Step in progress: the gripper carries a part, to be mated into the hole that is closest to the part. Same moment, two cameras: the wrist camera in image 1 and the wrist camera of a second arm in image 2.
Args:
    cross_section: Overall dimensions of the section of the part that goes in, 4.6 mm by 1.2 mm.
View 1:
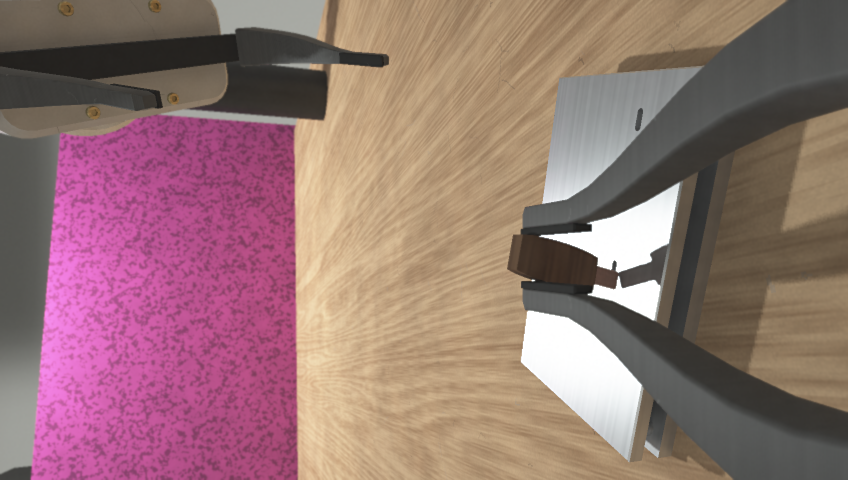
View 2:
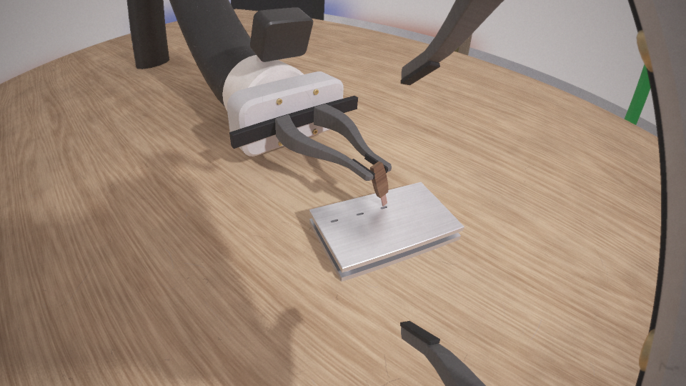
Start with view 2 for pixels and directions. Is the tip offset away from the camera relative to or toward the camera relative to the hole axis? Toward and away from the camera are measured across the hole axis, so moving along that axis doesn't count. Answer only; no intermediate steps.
Away

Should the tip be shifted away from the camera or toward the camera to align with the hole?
Toward
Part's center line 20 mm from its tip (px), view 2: (379, 180)
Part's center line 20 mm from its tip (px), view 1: (556, 263)
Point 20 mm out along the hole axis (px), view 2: (388, 183)
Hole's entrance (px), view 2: (383, 207)
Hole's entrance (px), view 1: (613, 270)
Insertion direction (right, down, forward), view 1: [0.95, 0.01, 0.32]
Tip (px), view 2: (384, 204)
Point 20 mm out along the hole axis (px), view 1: (542, 271)
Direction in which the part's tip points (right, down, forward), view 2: [0.24, 0.78, 0.58]
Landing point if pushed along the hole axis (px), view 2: (384, 205)

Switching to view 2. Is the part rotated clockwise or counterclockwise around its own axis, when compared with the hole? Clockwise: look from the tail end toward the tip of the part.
Counterclockwise
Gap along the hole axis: 0.7 mm
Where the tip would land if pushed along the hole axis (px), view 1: (617, 280)
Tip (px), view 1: (615, 280)

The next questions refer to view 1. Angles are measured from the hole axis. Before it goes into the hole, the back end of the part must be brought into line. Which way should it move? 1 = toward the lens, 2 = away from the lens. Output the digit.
2

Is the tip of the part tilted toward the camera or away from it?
away
